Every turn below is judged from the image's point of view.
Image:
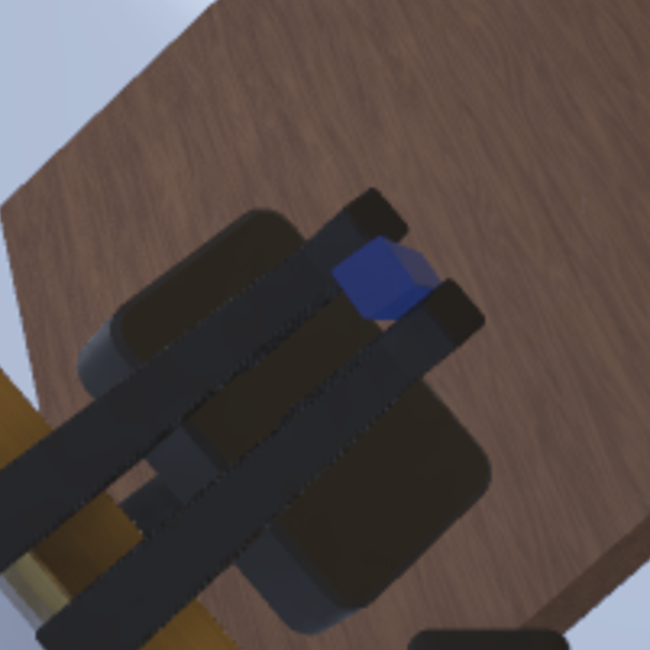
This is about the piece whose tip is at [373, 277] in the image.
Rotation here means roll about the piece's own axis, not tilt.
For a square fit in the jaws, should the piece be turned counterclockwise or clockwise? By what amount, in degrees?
counterclockwise, 4.5°
